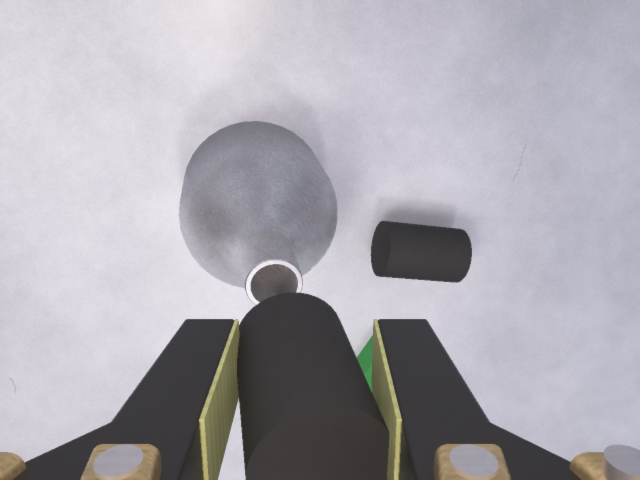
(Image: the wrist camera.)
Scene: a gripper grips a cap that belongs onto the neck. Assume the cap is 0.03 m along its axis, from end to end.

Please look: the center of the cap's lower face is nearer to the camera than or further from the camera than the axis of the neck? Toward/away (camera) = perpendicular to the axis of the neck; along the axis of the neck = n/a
nearer

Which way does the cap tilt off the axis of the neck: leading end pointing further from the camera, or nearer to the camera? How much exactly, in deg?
further, 2°

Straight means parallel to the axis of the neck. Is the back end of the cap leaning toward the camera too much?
Yes

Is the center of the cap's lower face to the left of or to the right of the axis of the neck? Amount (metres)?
right, 0.0007 m

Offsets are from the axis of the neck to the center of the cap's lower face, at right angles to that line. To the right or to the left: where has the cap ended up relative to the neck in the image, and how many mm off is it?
To the right, 0.7 mm

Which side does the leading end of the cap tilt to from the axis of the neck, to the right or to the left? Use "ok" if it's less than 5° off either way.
ok
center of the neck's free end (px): (274, 285)
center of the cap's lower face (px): (289, 339)
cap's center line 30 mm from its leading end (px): (321, 466)
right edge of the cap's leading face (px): (341, 327)
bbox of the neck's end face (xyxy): [245, 259, 303, 310]
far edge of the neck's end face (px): (279, 309)
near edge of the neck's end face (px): (268, 259)
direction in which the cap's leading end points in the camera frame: [-0.19, -0.37, 0.91]
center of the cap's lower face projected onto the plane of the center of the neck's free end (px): (275, 272)
